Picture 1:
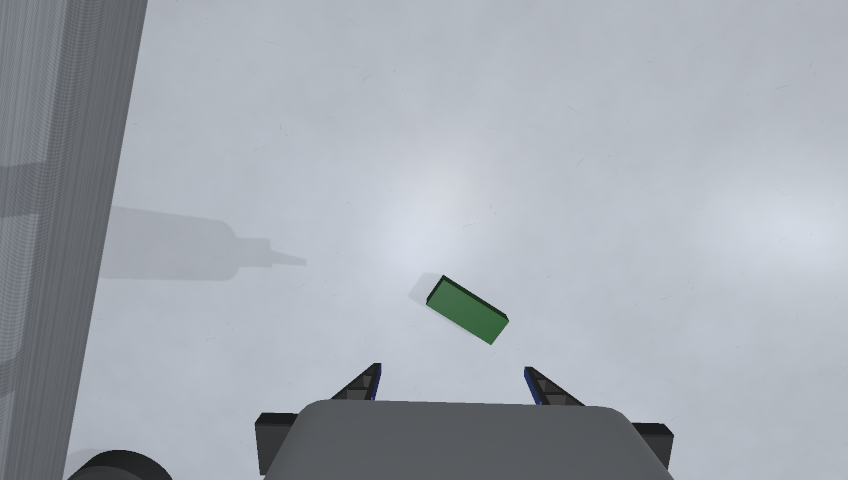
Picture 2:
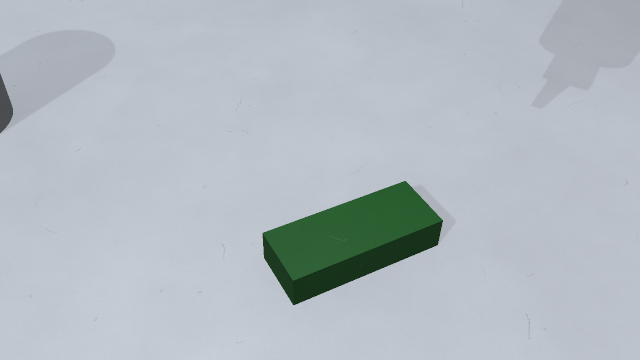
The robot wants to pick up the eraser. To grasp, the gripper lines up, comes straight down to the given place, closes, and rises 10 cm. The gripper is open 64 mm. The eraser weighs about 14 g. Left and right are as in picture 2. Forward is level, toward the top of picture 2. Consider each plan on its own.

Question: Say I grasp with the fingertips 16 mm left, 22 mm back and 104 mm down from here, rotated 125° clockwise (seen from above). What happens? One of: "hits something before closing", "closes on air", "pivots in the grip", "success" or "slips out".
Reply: success

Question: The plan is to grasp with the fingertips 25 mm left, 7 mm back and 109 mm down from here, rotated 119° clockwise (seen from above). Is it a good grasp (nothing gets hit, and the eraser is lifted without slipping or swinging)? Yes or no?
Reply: Yes

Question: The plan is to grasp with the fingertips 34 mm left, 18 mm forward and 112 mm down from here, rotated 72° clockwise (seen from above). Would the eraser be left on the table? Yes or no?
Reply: Yes

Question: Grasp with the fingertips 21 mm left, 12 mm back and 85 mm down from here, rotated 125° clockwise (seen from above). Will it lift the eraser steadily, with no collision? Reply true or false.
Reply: false

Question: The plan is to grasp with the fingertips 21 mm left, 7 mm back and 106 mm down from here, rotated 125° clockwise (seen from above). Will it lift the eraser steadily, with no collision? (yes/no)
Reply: yes

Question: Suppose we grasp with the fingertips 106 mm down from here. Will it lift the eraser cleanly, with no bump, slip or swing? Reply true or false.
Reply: false

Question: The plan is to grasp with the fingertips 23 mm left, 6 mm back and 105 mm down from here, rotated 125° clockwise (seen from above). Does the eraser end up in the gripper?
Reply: Yes

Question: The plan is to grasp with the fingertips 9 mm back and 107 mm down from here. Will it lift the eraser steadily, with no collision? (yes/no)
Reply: no
